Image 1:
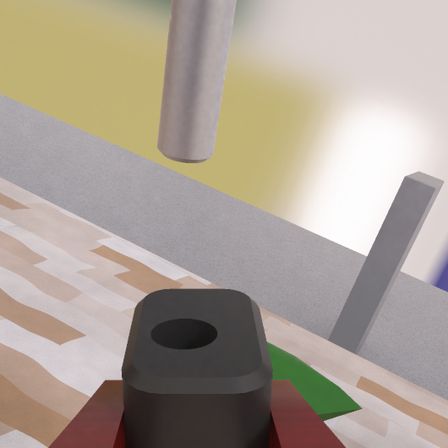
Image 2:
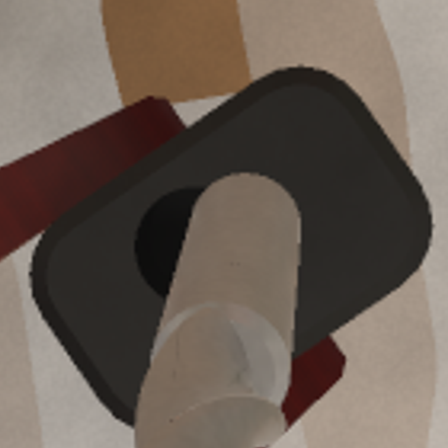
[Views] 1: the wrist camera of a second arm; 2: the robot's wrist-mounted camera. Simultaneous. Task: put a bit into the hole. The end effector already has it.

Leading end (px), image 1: (184, 155)
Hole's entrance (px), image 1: (184, 333)
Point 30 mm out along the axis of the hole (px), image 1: (182, 164)
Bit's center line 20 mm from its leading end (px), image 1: (200, 25)
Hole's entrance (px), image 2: (194, 247)
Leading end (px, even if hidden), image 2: (246, 224)
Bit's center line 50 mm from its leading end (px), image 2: (215, 396)
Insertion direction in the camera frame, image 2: [0.06, 0.00, 1.00]
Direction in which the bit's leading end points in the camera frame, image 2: [0.09, -0.18, 0.98]
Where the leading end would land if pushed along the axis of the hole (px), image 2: (249, 212)
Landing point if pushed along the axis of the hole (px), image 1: (186, 317)

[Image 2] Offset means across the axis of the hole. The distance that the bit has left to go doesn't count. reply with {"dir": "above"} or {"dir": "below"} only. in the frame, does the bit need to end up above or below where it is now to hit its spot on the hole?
{"dir": "below"}

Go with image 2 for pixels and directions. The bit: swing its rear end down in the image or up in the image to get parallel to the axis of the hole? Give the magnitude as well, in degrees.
Up, 10 degrees

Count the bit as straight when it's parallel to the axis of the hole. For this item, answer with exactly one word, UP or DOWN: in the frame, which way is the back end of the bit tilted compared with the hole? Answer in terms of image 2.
DOWN

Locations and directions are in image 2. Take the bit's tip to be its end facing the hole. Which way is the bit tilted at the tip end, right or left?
Right

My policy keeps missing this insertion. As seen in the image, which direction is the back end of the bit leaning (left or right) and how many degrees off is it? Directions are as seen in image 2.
Left, 2 degrees

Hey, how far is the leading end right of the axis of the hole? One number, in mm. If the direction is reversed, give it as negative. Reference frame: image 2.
5.5

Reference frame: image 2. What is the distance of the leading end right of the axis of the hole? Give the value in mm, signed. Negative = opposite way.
5.5

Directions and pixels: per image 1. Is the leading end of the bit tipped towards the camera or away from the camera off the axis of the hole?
Away

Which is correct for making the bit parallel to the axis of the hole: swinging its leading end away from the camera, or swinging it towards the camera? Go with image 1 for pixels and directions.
Towards
